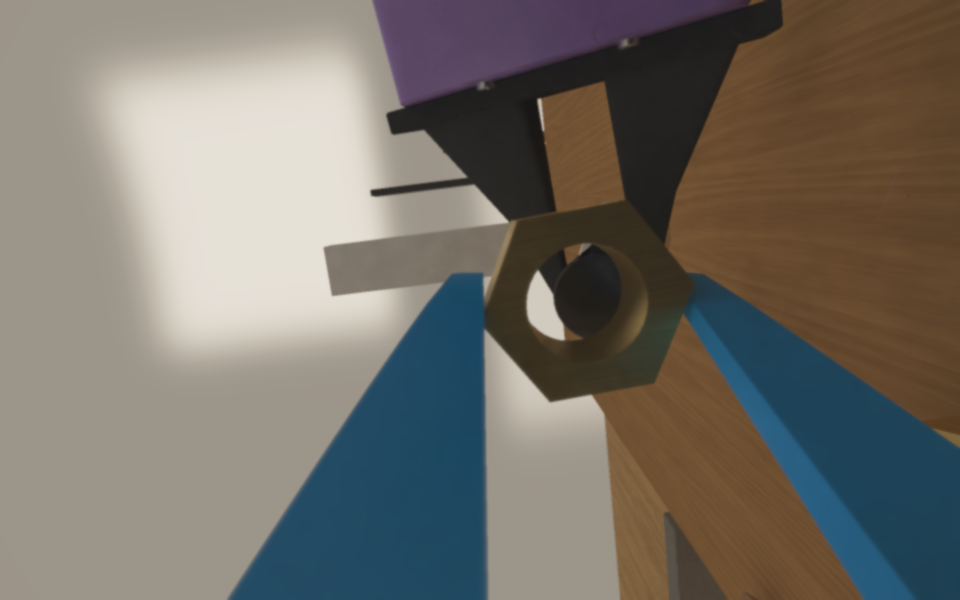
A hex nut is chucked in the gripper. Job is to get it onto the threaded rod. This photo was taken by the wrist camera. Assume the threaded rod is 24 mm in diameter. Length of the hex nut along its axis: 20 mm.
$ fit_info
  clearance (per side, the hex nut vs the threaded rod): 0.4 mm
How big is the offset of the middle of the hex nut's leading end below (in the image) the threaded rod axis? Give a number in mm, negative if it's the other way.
-4.4

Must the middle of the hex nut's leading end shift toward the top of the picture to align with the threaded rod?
No

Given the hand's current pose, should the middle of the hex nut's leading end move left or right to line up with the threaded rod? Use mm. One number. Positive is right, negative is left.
4.7

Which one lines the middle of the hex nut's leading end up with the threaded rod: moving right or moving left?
Right

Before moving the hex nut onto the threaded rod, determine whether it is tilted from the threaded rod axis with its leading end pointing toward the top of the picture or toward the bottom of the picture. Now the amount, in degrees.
5° down

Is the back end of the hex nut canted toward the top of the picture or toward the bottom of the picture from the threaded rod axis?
Up

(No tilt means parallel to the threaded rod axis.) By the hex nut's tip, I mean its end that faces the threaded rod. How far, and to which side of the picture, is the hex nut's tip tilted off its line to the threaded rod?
20° to the left
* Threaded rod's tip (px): (596, 299)
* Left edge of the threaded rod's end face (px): (555, 296)
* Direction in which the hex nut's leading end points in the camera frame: [0.00, -0.15, 0.99]
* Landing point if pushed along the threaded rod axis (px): (578, 281)
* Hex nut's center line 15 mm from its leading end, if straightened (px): (557, 305)
